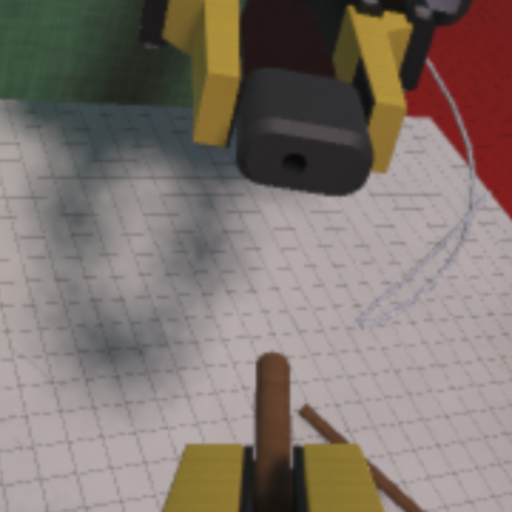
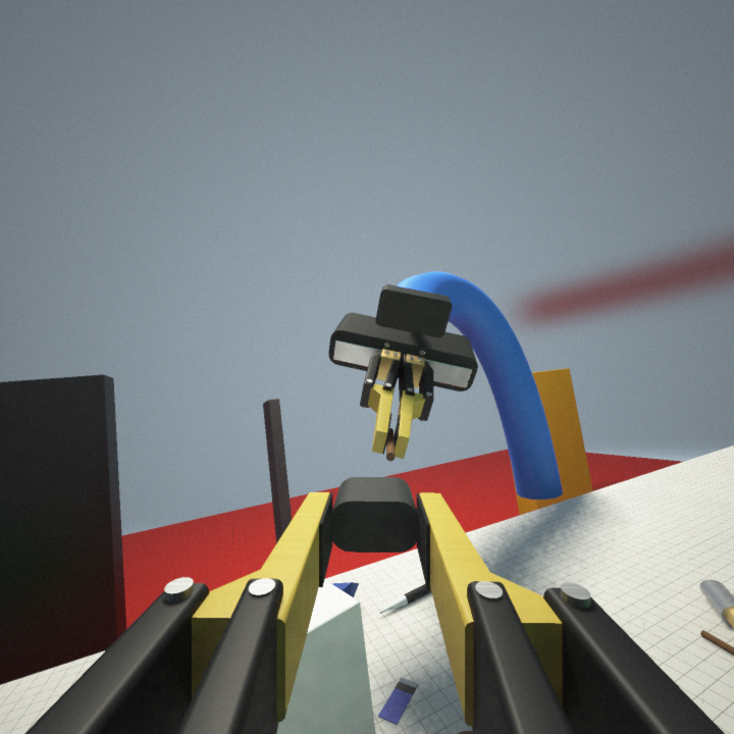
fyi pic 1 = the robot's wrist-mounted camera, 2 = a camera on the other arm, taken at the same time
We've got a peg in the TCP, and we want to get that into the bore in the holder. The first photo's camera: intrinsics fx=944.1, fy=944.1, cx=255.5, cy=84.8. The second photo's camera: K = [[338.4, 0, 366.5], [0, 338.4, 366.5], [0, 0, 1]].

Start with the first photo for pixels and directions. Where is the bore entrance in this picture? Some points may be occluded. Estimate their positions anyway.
(293, 164)
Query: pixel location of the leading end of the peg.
(272, 365)
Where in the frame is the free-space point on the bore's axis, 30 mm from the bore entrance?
(303, 253)
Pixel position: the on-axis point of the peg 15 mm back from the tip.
(272, 442)
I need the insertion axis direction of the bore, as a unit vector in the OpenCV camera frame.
[-0.02, -0.45, 0.89]
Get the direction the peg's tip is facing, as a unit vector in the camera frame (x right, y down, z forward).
[0.01, -0.41, 0.91]
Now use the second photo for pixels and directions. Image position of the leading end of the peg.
(390, 456)
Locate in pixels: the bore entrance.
(380, 497)
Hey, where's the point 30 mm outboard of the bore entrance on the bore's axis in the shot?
(379, 473)
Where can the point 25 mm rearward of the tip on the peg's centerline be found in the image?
(390, 445)
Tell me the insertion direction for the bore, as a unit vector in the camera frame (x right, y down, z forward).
[-0.02, 0.00, -1.00]
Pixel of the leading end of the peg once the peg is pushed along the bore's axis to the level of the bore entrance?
(397, 497)
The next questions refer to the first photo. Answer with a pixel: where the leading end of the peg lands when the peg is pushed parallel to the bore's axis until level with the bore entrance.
(261, 158)
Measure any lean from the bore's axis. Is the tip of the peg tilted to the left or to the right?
The tip is tilted to the right.
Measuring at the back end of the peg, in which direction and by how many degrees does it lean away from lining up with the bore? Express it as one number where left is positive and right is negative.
+2°
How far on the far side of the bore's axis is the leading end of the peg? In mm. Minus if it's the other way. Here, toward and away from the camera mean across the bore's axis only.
-2
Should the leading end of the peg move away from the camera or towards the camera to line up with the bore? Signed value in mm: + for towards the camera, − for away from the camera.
-2
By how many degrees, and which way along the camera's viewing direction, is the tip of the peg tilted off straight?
3° away from the camera
